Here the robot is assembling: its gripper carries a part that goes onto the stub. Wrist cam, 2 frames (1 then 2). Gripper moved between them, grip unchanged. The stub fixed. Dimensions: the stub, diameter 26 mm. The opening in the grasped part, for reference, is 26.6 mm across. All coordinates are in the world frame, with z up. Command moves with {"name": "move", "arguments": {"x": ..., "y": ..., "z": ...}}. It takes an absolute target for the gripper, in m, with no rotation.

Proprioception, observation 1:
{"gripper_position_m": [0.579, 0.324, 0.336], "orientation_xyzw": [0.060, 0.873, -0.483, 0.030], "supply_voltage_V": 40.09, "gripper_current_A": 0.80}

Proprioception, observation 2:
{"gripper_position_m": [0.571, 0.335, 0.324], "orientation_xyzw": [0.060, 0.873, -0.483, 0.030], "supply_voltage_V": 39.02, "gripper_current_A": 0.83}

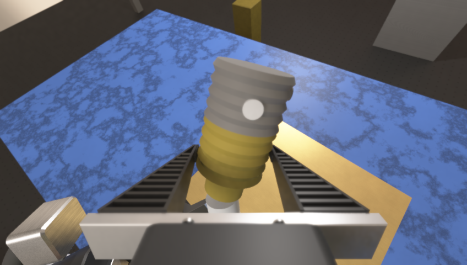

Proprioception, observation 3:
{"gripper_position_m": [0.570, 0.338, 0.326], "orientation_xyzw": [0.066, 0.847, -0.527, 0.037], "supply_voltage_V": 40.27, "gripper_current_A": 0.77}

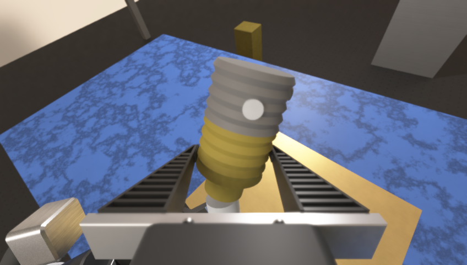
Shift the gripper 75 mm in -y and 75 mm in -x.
{"name": "move", "arguments": {"x": 0.495, "y": 0.263, "z": 0.326}}
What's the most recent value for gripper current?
0.77 A
